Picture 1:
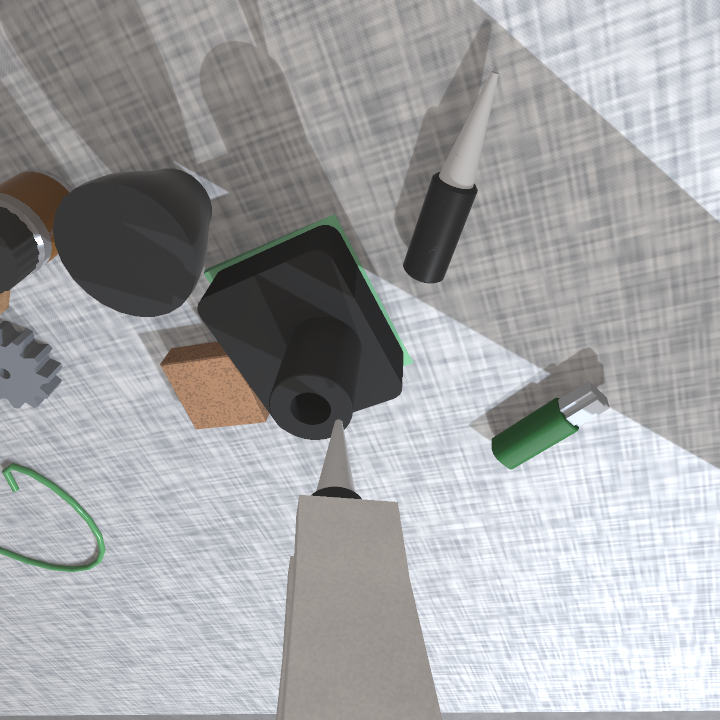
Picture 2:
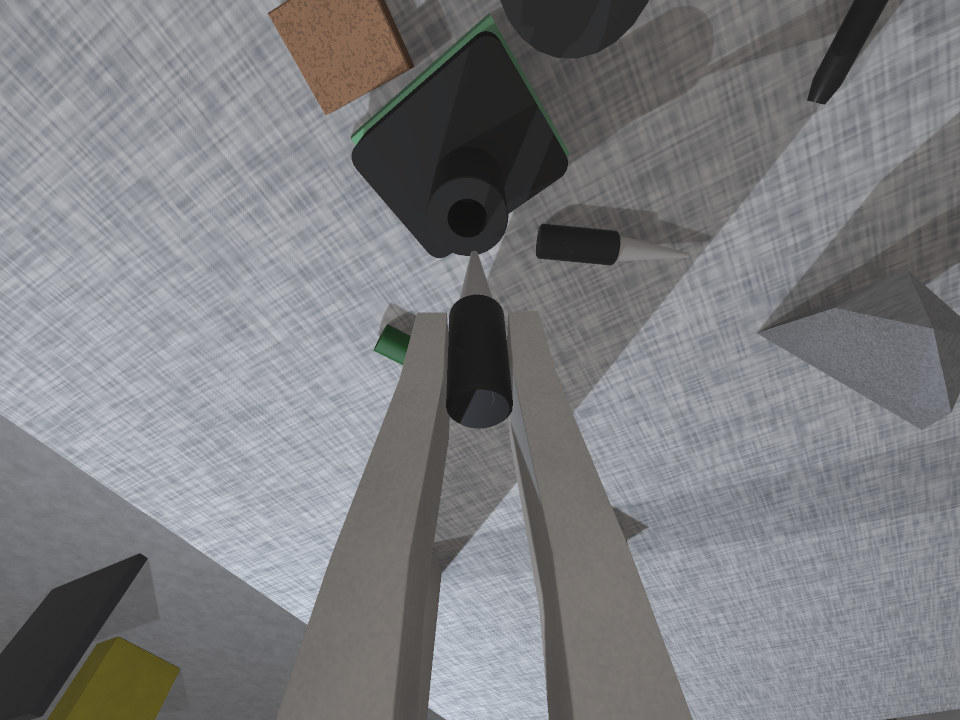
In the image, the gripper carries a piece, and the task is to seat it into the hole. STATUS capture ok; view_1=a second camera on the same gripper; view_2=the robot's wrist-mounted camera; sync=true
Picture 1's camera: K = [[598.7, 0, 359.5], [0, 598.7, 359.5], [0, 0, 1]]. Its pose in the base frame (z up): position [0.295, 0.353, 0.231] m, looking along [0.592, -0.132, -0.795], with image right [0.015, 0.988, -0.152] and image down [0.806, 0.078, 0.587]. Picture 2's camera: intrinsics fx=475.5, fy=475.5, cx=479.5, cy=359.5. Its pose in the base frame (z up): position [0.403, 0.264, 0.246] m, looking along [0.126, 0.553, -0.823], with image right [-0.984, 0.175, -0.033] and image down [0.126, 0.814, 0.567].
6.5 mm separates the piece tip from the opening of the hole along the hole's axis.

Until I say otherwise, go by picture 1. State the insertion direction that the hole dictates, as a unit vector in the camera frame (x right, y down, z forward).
[0.08, -0.56, 0.82]

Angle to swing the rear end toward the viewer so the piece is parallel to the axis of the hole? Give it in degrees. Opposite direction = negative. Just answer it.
-1

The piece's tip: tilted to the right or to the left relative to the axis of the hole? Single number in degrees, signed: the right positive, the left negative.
-5

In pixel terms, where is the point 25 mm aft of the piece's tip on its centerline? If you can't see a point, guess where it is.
(336, 481)

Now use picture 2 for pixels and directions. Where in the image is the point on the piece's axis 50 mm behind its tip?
(477, 354)

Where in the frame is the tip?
(474, 253)

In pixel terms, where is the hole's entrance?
(467, 218)

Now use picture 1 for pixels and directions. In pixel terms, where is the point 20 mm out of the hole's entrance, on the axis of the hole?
(300, 451)

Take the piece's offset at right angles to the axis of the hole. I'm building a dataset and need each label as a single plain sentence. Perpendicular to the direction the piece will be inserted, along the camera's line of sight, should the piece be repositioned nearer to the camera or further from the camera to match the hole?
It should be repositioned further from the camera.

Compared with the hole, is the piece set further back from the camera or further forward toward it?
Further forward

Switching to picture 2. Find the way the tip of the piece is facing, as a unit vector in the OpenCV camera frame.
[-0.03, -0.68, 0.73]

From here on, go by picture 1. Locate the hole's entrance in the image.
(310, 409)

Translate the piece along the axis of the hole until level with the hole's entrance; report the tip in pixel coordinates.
(340, 409)

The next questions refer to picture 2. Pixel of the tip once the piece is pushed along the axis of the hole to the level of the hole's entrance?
(474, 245)

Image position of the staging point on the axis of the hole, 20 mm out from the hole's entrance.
(466, 244)

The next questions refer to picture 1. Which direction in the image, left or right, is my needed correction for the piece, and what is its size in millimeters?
Left, 9.5 mm

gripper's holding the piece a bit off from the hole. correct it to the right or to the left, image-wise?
to the left

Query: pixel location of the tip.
(338, 422)

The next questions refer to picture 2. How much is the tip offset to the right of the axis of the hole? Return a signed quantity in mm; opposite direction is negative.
2.4
